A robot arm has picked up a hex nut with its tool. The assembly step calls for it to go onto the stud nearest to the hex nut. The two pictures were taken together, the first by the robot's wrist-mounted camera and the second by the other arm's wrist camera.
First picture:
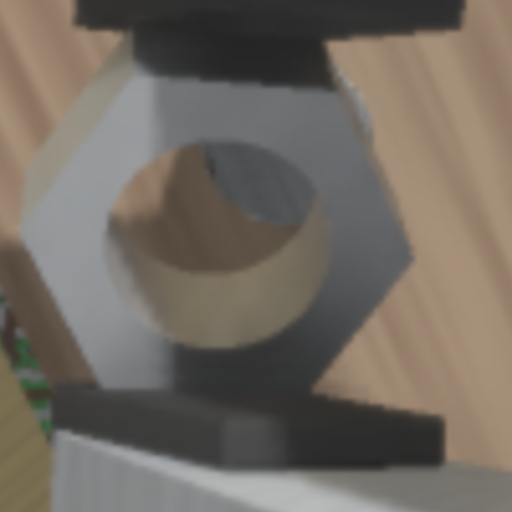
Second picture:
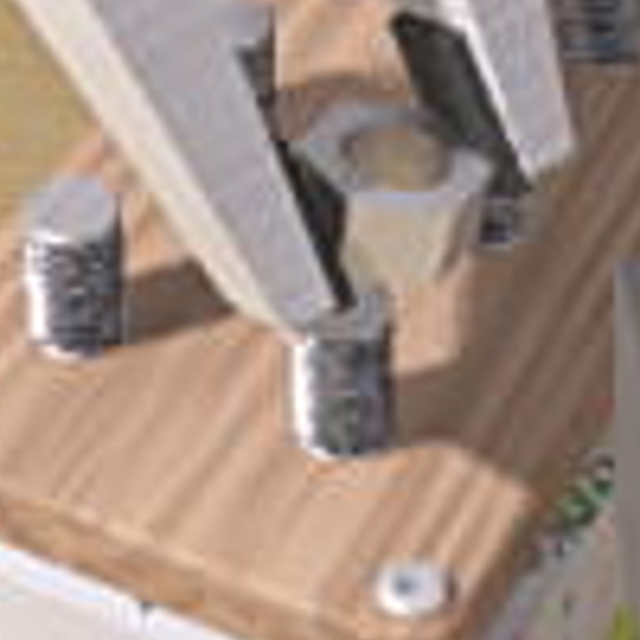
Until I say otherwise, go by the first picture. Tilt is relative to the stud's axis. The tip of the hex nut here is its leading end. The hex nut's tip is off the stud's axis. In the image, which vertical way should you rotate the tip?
Down
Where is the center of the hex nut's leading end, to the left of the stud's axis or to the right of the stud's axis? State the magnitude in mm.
4.8 mm left
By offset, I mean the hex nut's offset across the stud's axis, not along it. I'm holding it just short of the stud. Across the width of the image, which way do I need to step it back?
To the right.
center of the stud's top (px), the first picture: (289, 143)
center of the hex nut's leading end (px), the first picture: (212, 178)
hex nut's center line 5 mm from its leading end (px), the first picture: (216, 217)
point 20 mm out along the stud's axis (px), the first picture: (319, 202)
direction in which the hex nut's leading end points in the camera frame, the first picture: [-0.07, -0.34, 0.94]
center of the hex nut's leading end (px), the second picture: (377, 231)
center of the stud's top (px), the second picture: (345, 306)
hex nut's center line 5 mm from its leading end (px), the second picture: (388, 188)
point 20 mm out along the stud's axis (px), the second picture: (347, 151)
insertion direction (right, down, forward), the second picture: [-0.02, 0.78, 0.62]
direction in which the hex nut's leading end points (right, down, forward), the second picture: [-0.20, 0.84, 0.50]
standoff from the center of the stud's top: 13.7 mm
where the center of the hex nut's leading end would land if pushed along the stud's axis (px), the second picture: (375, 336)
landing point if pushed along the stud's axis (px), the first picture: (204, 140)
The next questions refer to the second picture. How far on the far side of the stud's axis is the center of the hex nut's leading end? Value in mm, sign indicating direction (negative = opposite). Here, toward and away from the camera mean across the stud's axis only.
-3.8
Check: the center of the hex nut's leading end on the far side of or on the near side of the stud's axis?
near side
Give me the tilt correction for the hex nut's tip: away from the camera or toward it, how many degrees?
Away from the camera, 8°
